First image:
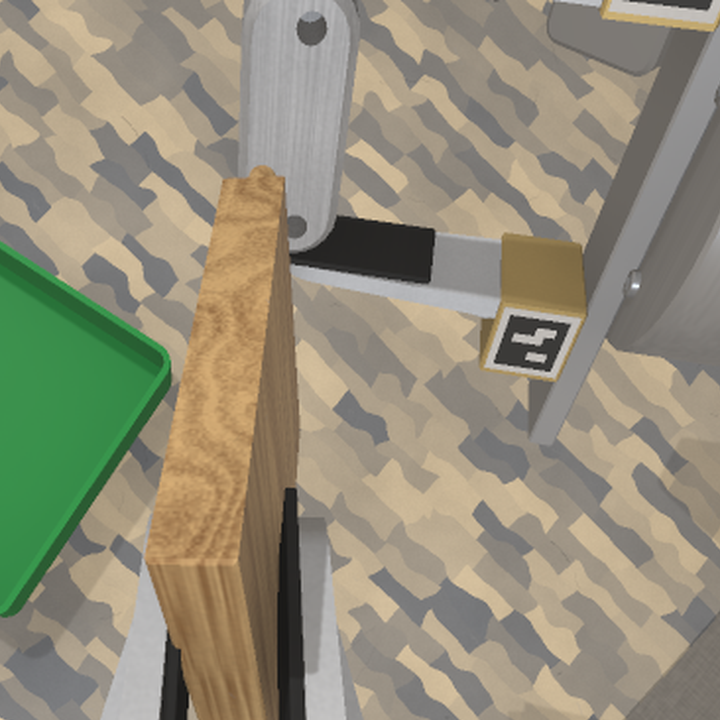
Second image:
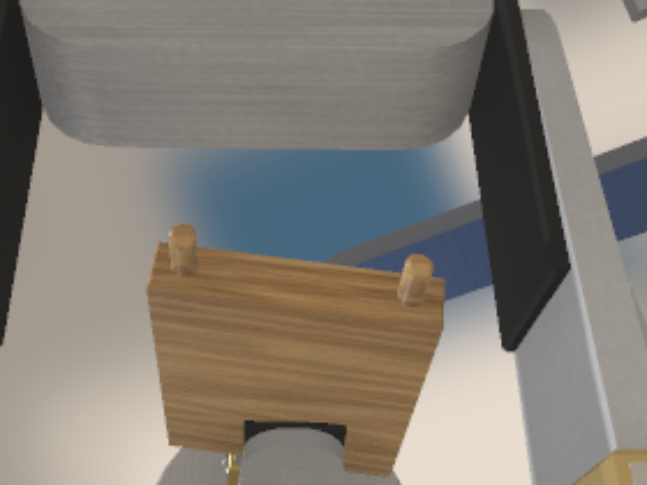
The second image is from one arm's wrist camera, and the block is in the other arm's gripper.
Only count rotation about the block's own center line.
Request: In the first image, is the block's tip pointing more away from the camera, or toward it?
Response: away
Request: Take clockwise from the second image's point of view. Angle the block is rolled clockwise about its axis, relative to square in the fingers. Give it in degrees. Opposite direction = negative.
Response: 7
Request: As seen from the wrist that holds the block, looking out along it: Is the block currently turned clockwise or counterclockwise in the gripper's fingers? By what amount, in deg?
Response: counterclockwise, 7°
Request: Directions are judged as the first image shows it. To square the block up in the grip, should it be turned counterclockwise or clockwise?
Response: clockwise
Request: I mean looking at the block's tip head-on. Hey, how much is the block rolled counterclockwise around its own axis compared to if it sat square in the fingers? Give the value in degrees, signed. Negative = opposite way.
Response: -7
